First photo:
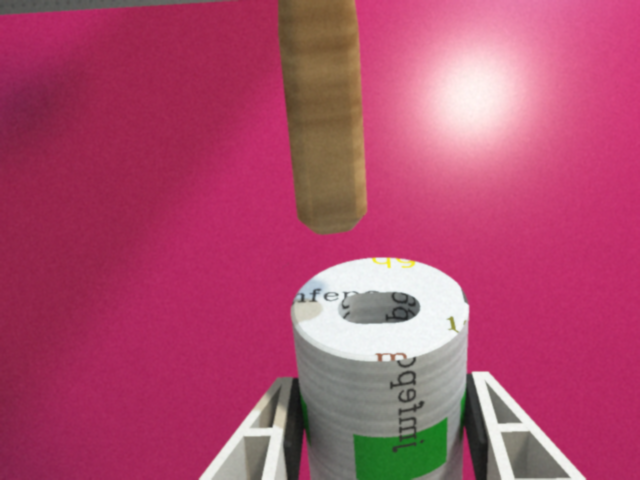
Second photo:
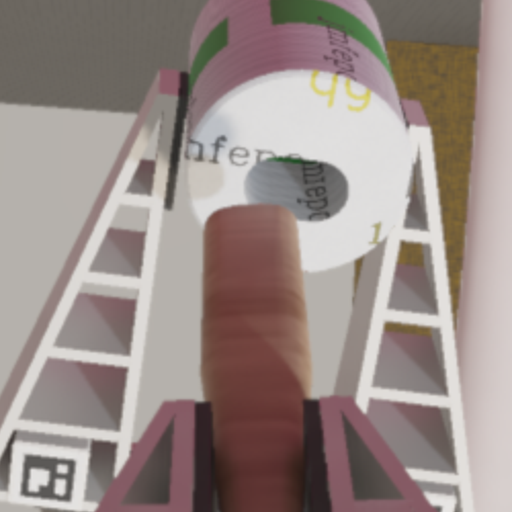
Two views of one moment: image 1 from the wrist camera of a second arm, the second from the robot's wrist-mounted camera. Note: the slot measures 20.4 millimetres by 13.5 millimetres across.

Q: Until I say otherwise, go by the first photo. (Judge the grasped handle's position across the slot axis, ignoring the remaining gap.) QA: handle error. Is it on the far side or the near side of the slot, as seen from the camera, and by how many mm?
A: Far side, 4.4 mm
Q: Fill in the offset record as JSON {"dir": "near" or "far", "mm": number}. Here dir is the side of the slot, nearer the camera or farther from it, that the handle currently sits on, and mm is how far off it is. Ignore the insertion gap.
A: {"dir": "far", "mm": 4.4}
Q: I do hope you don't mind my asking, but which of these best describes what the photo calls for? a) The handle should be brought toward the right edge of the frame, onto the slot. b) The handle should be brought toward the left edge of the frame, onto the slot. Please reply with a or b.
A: a
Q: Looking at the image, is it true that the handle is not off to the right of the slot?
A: Yes
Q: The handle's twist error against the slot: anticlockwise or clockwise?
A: The twist error is anticlockwise.
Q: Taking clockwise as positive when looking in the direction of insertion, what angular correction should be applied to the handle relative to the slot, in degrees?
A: 11°
